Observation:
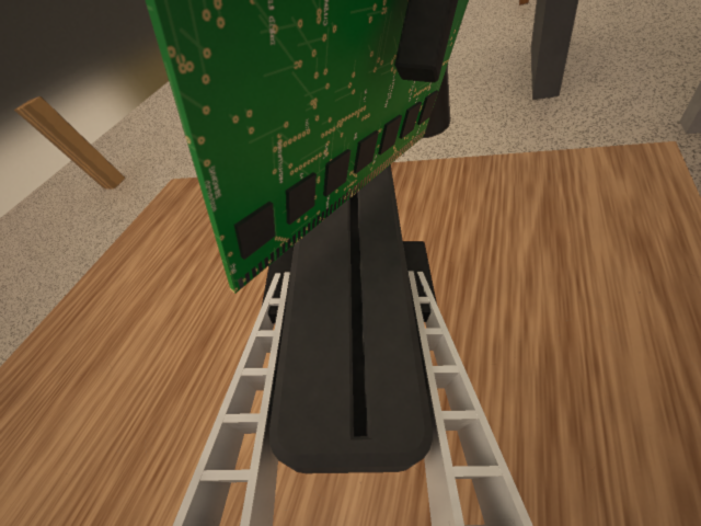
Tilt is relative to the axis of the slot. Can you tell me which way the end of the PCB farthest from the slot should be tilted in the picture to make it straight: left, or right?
Left

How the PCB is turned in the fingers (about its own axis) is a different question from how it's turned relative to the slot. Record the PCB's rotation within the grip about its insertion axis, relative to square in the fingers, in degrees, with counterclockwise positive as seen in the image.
-11°

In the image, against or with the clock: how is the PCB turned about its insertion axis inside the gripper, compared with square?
with the clock

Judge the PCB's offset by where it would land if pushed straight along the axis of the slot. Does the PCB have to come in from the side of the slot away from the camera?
Yes

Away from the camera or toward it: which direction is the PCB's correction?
Toward the camera.

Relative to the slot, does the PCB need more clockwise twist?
No.

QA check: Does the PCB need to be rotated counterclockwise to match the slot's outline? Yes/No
Yes

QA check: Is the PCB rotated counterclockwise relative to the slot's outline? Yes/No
No
